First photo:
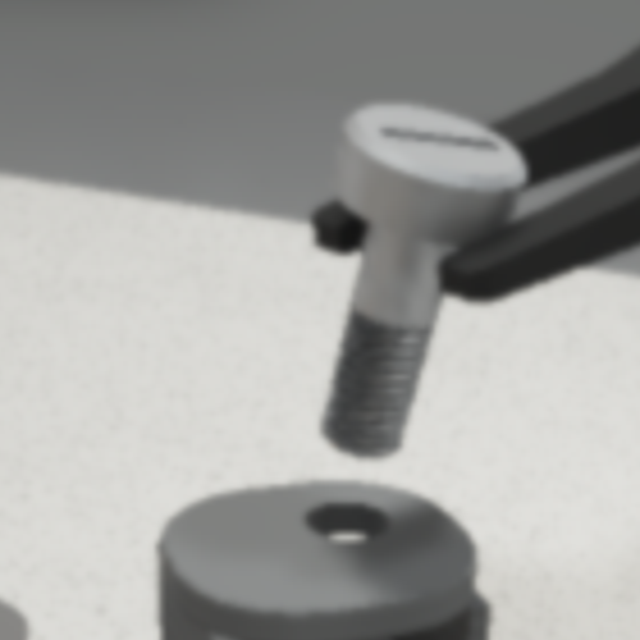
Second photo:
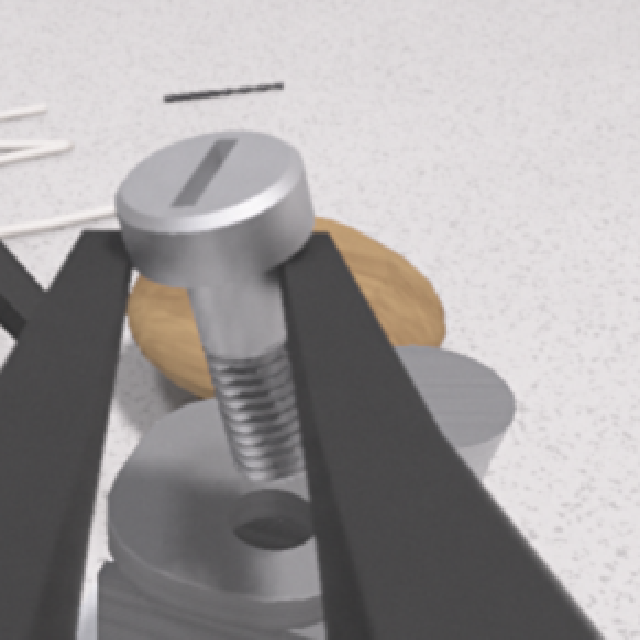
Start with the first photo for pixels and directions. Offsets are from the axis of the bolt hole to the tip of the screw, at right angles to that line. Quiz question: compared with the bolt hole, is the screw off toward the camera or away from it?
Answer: Away from it
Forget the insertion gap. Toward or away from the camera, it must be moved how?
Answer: Toward the camera
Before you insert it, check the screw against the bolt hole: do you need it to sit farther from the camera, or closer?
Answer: Closer
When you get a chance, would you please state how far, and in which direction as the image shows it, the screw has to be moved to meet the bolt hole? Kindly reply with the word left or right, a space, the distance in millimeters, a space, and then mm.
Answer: left 1.2 mm
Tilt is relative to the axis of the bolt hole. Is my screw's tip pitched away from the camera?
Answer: Yes.
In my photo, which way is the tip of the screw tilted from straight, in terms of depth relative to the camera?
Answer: Away from the camera
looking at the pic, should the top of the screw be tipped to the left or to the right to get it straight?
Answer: left
